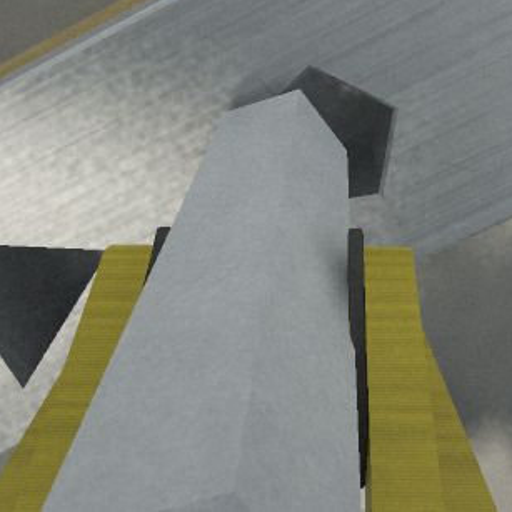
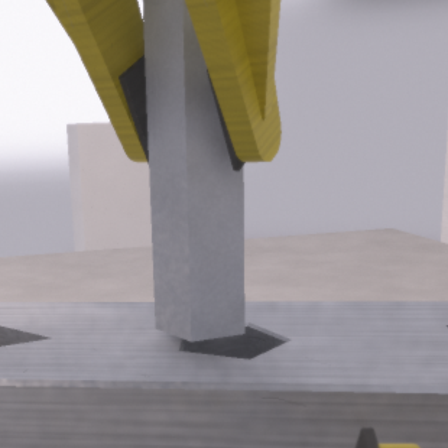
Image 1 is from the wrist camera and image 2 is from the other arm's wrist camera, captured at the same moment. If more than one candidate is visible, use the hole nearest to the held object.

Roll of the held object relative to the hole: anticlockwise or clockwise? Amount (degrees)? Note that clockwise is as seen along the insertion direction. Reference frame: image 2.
Clockwise, 28°
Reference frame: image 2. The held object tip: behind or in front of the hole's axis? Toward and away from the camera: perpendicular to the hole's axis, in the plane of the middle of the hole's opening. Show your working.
Image 2: tip at [202, 326], hole at [230, 339]
Image 1: tip at [279, 150], hole at [323, 144]
Let g be the gap along the axis, d the offset away from image 2's camera, and s the offset to the right in image 2
s ≈ -5.5 mm
In image 2 it looks 2.5 mm out along the axis: 0.95 g + 0.32 d + 0.01 s = 2.5
In image 1 it looks 1.1 mm out along the axis: 0.34 g - 0.79 d - 0.51 s = 1.1
Solving: g = 1.7 mm, d = 2.9 mm
=> Behind
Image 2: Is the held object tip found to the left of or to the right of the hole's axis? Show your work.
Tip at [202, 326], hole at [230, 339]
Gap along the axis ≈ 1.7 mm
Pushed straight in, it lands at [202, 335]
Its miss has a component of 27.8 px to the left
Scale that way ≈ 5.03 px/mm
Offset = 27.8 / 5.03 = 5.5 mm
=> Left
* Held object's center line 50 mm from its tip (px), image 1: [235, 369]
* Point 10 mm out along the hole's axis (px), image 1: [322, 170]
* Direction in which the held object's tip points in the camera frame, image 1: [0.02, -0.24, 0.97]
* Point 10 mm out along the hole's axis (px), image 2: [230, 290]
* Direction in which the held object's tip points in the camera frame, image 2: [0.04, 0.97, 0.24]
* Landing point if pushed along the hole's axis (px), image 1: [280, 146]
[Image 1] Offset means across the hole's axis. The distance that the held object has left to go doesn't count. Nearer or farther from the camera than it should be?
farther
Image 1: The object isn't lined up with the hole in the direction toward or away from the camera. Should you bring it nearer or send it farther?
Nearer
